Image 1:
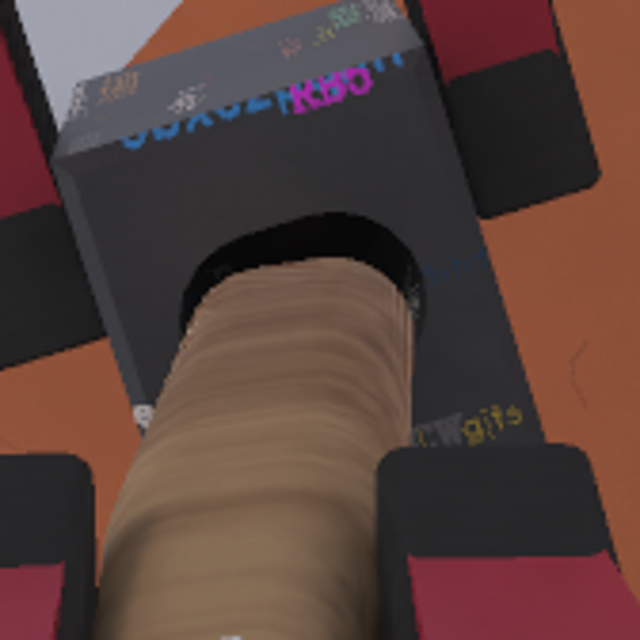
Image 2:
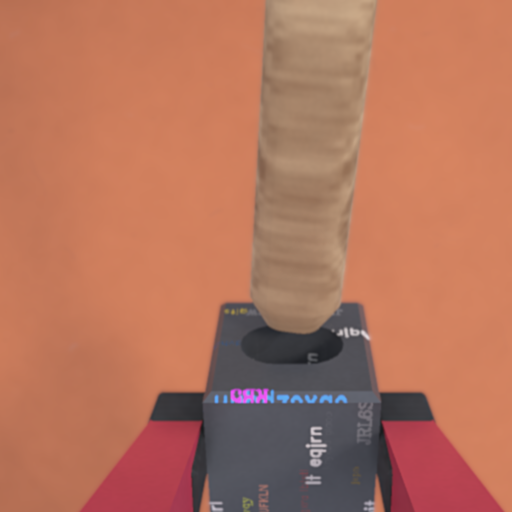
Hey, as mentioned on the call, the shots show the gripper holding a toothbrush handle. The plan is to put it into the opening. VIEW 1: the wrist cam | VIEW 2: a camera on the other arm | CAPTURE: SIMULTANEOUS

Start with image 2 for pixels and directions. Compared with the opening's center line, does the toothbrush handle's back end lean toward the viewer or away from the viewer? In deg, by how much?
2 degrees toward

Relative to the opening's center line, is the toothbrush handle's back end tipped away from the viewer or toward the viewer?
toward
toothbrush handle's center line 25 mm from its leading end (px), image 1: [280, 432]
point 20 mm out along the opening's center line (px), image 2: [292, 209]
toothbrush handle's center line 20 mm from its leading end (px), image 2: [304, 185]
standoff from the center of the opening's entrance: 0.34 cm
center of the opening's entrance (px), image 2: [292, 343]
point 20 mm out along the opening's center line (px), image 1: [317, 393]
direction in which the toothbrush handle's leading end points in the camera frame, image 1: [0.06, -0.13, 0.99]
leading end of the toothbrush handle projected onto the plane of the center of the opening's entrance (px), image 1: [301, 314]
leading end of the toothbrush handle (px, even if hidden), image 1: [303, 326]

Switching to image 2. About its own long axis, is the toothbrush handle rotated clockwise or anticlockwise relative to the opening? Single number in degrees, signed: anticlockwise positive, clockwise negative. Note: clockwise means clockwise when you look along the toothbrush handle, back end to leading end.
-8

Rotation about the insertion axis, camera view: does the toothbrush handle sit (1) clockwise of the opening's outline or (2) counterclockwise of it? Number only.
1
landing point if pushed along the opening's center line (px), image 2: [292, 343]
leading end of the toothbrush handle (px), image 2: [292, 322]
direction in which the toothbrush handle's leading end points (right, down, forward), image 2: [-0.07, 0.87, 0.48]

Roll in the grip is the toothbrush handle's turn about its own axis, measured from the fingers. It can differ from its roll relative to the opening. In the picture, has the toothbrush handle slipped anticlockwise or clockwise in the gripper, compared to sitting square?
anticlockwise

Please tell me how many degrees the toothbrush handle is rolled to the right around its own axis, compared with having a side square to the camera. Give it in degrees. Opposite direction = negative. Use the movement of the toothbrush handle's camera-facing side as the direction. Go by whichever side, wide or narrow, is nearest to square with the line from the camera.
-5
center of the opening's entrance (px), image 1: [303, 313]
